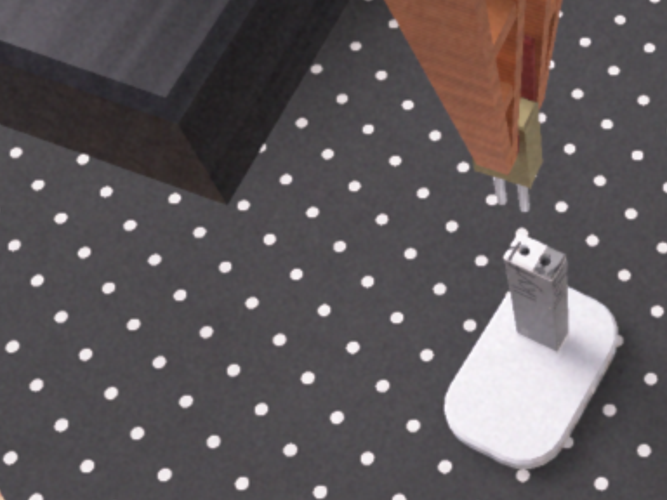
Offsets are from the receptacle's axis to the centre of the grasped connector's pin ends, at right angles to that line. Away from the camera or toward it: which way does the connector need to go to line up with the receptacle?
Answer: toward

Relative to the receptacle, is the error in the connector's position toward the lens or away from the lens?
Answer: Away from the lens

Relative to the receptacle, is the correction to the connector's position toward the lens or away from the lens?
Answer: Toward the lens

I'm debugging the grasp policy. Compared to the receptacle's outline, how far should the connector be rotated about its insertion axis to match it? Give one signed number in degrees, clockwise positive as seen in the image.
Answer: 8°

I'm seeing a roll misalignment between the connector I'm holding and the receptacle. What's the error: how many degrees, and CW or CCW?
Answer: 8° CCW

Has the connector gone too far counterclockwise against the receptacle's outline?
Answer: Yes

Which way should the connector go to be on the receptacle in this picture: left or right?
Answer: right

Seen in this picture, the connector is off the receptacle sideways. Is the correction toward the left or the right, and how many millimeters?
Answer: Toward the right, 2.3 mm
